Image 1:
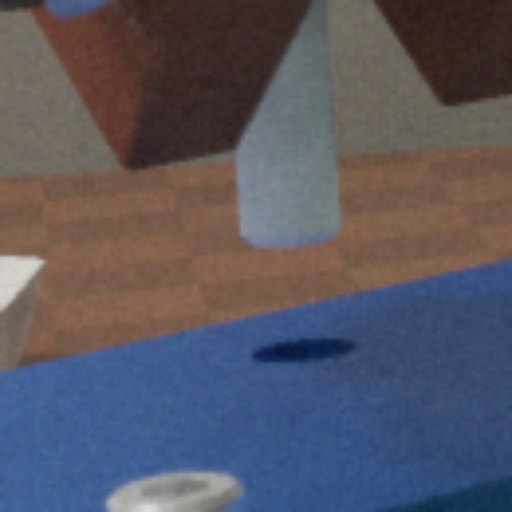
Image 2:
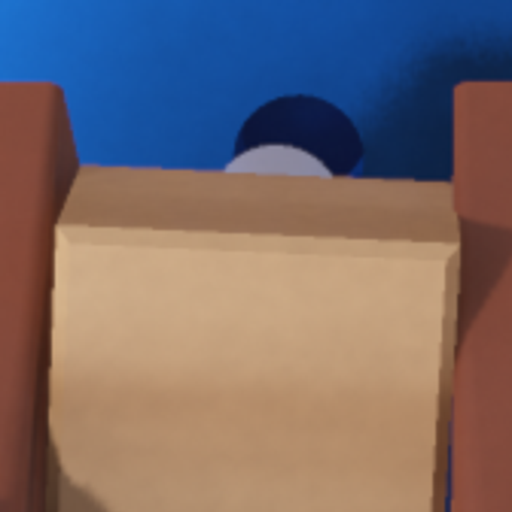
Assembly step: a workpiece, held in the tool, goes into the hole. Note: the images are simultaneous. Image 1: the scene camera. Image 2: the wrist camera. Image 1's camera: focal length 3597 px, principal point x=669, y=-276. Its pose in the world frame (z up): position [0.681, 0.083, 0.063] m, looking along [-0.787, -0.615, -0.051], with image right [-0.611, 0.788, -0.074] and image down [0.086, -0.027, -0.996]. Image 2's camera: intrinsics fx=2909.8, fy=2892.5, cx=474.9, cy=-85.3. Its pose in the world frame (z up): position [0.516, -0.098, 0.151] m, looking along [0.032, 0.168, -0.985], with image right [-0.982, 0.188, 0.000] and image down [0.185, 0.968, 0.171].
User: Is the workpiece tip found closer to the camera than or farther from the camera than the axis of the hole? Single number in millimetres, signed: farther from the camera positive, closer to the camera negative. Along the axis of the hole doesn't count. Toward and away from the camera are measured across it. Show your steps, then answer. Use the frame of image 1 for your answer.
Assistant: Image 1: tip at x=291, y=240, hole at x=304, y=350
Image 2: tip at x=276, y=206, hole at x=298, y=157
Let g be the gap along the axis, d the offset away from image 1's camera, and s the offset to the right in image 1
s ≈ -0.2 mm
In image 1 it looks 6.4 mm out along the axis: 0.98 g + 0.21 d = 6.4
In image 2 it looks 2.3 mm out along the axis: 0.26 g - 0.9 d + 0.35 s = 2.3
Solving: g = 6.7 mm, d = -0.7 mm
So: -0.7

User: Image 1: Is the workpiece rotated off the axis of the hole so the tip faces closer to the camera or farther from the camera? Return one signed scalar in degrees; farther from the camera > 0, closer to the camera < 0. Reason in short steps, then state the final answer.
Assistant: Tip at x=291, y=240
10 mm back along its center line: x=281, y=70
If it were straight, that would be at x=277, y=71
The difference has a component of 0.9 px farther from the camera
At about 2.35 px/mm, that's 0.9 / 2.35 = 0.4 mm
Its tail end leans asin(0.4 / 10) = 2° that way, so its tip points closer to the camera
So: -2

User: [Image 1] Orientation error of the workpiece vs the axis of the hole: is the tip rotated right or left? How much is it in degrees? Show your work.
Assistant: Tip at x=291, y=240
10 mm back along its center line: x=281, y=70
If it were straight, that would be at x=277, y=71
The difference has a component of 3.3 px right
At about 17.18 px/mm, that's 3.3 / 17.18 = 0.2 mm
Its tail end leans asin(0.2 / 10) = 1° that way, so its tip points left
So: 1 deg left
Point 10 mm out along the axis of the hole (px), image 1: x=290, y=182
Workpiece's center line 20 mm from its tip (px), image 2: x=260, y=335
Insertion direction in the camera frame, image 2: [0.00, -0.17, 0.99]
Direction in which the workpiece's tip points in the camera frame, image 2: [-0.04, -0.15, 0.99]
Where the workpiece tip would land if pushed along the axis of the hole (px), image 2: x=285, y=167
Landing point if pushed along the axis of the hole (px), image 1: x=300, y=353

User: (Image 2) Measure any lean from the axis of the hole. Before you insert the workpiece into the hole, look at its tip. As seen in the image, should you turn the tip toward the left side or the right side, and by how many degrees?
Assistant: The right side, 2 degrees
